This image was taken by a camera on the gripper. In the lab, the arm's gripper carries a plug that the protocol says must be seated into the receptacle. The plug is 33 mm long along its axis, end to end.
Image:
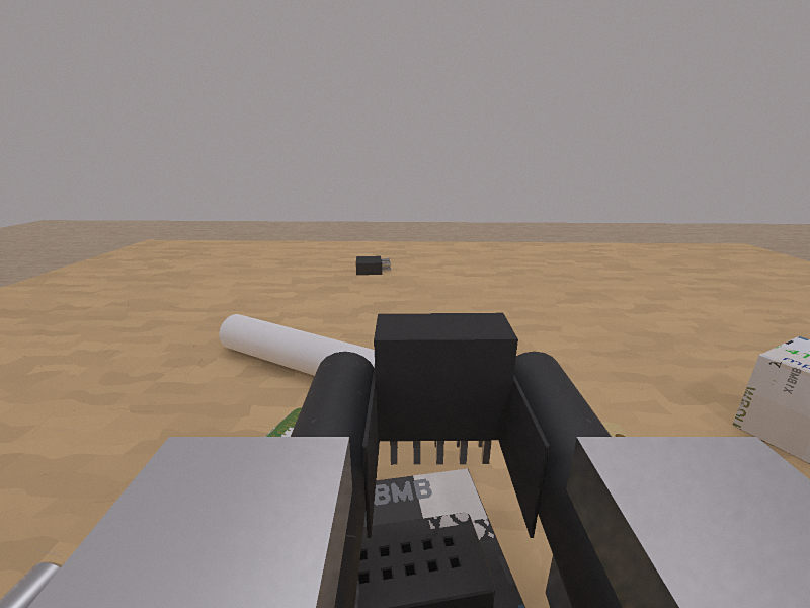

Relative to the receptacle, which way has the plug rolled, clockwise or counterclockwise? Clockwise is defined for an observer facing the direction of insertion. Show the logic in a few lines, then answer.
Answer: Across its leading end, its midline runs from x=391, y=453 to x=486, y=452
Matched to the receptacle, that would run from x=391, y=459 to x=484, y=447
So it's rolled about 9° clockwise
Answer: Clockwise

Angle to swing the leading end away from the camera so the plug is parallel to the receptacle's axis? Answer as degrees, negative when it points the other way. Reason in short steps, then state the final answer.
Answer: If it were straight, the plug would be seen about 47° from end-on
It's seen about 45° from end-on
Its top leans 47 - 45 = 2° towards the camera, so its leading end points away from the camera
Answer: -2

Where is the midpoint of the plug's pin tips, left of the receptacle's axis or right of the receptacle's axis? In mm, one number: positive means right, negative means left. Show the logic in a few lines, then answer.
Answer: Leading end at x=438, y=453, receptacle at x=408, y=558
Gap along the axis ≈ 21.1 mm
Pushed straight in, it lands at x=436, y=519
Its miss has a component of 26.7 px right
Scale that way ≈ 4.22 px/mm
Offset = 26.7 / 4.22 = 6.3 mm
Answer: 6.3

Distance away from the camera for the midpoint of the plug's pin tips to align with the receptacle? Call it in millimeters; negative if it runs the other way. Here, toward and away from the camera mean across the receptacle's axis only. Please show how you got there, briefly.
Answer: Leading end at x=438, y=453, receptacle at x=408, y=558
Gap along the axis ≈ 21.1 mm
Pushed straight in, it lands at x=436, y=519
Its miss has a component of 39.9 px away from the camera
Scale that way ≈ 3.91 px/mm
Offset = 39.9 / 3.91 = 10.2 mm
Answer: -10.2

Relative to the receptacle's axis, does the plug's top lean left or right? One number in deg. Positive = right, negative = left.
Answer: 0
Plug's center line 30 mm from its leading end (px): x=442, y=337
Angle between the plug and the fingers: 88°
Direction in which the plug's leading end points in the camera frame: [0.01, 0.92, 0.40]
